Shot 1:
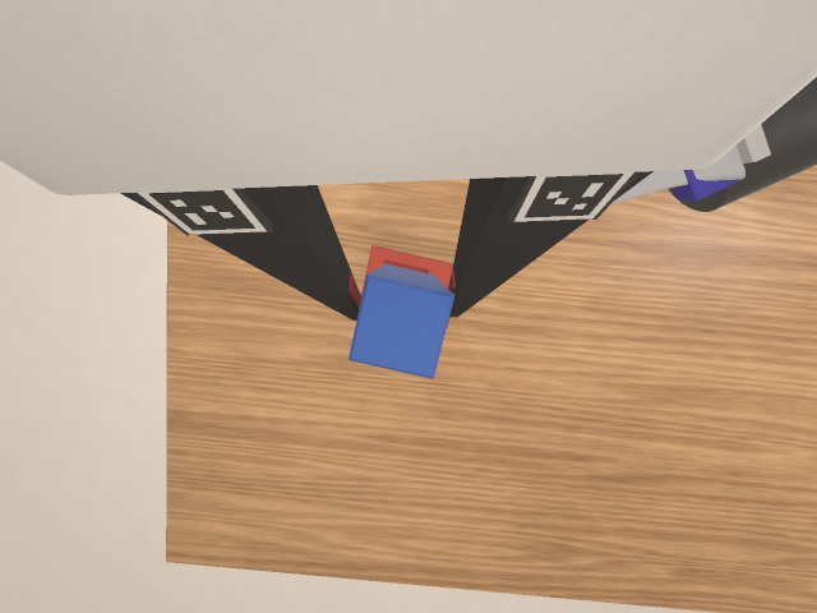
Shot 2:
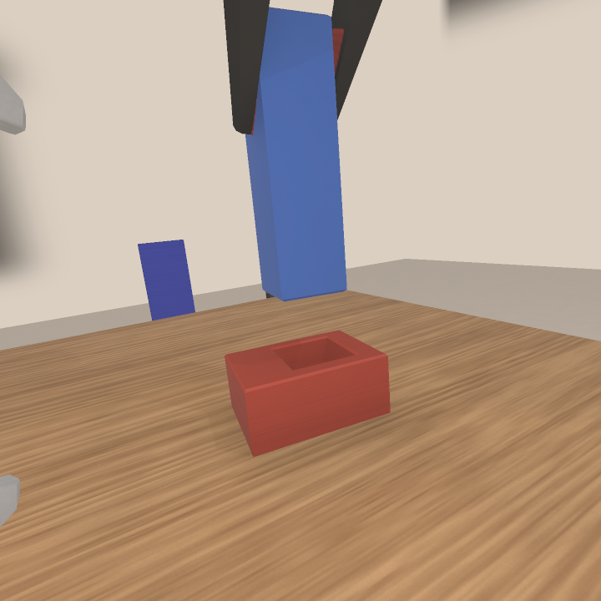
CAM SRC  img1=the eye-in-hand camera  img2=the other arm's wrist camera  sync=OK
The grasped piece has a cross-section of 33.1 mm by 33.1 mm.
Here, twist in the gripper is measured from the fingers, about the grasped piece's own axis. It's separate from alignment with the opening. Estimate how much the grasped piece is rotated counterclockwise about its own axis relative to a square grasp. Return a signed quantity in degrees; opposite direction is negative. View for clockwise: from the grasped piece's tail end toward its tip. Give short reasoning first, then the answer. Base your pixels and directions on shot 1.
Across its tip, its midline runs from (382, 287) to (426, 297)
Square in the fingers, that would run from (382, 293) to (426, 291)
So it's rolled about 15° clockwise
Final answer: -15
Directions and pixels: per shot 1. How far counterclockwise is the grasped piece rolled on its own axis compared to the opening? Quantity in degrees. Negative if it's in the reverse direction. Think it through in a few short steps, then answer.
Across its tip, its midline runs from (382, 287) to (426, 297)
Matched to the opening, that would run from (382, 287) to (426, 297)
So it's rolled about 0°
Final answer: 0
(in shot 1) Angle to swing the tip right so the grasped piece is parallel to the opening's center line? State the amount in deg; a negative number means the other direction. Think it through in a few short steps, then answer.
Tip at (404, 292)
50 mm back along its center line: (403, 303)
If it were straight, that would be at (403, 303)
The difference has a component of 0.3 px left
At about 1.82 px/mm, that's 0.3 / 1.82 = 0.2 mm
Its tail end leans asin(0.2 / 50) = 0° that way
Final answer: 0
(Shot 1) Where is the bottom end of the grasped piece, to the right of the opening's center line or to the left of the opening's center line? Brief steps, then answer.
Tip at (404, 292), opening at (401, 287)
Gap along the axis ≈ 32.5 mm
Pushed straight in, it lands at (404, 287)
Its miss has a component of 2.9 px right
Scale that way ≈ 1.29 px/mm
Offset = 2.9 / 1.29 = 2.2 mm
Final answer: Right
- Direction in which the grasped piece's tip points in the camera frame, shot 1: [0.00, -0.15, 0.99]
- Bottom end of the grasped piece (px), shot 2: (302, 291)
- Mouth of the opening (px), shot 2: (312, 350)
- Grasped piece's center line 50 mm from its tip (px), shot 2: (293, 189)
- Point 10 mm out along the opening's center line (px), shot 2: (310, 332)
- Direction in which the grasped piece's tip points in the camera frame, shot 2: [0.09, 0.97, 0.22]
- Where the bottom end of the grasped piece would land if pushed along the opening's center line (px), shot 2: (308, 351)
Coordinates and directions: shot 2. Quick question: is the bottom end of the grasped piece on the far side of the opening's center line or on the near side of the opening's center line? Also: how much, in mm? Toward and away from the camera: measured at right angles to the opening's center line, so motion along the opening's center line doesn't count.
Near side, 0.9 mm
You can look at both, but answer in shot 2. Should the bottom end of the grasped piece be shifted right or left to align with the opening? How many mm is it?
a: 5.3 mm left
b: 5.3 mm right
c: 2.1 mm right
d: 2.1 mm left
c
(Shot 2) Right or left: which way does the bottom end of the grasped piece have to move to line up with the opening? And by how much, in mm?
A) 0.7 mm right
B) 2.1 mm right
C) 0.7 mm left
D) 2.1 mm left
B
